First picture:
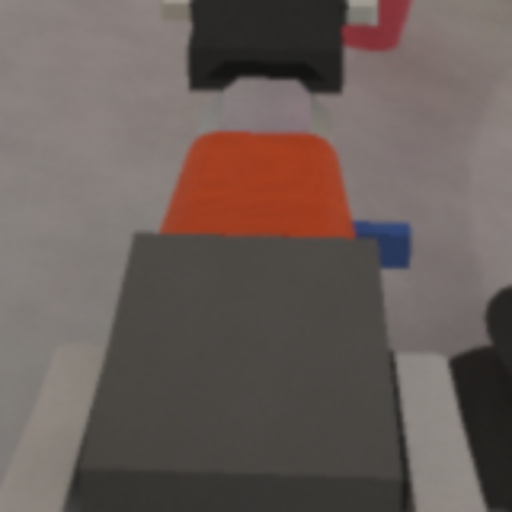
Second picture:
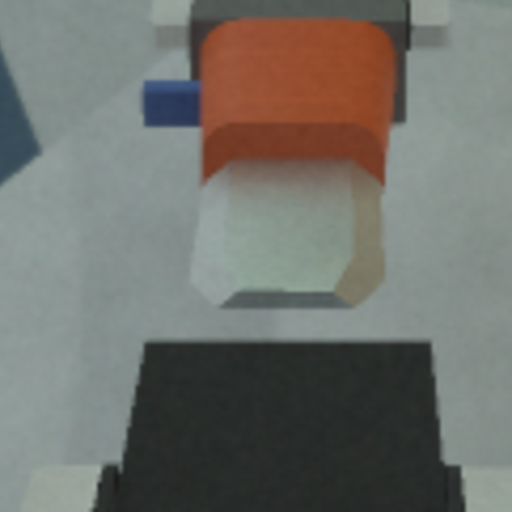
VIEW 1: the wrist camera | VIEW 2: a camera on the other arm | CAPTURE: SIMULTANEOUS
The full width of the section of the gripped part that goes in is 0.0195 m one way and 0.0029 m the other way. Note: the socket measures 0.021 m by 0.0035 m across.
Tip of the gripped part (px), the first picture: (267, 84)
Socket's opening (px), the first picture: (265, 71)
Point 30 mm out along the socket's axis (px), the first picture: (258, 175)
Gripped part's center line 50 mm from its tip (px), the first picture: (254, 305)
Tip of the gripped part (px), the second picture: (285, 299)
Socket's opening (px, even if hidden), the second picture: (288, 378)
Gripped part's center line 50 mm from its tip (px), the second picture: (298, 62)
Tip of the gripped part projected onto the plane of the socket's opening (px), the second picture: (282, 358)
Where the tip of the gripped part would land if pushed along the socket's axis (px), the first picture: (269, 59)

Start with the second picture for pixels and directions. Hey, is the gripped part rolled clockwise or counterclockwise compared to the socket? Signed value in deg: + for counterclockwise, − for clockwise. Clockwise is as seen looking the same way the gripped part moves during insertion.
0

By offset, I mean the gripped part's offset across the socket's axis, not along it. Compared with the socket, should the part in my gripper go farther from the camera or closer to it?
It should go farther from the camera.

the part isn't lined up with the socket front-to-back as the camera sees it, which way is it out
forward, toward the camera
